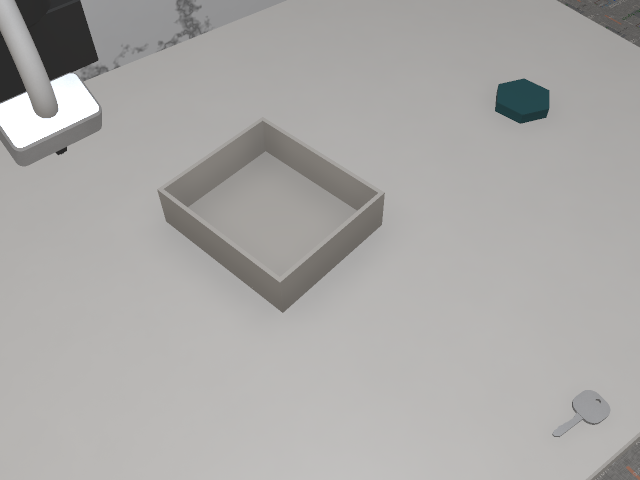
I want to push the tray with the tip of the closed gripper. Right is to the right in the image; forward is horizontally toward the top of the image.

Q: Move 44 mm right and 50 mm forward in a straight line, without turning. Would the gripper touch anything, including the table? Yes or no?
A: No
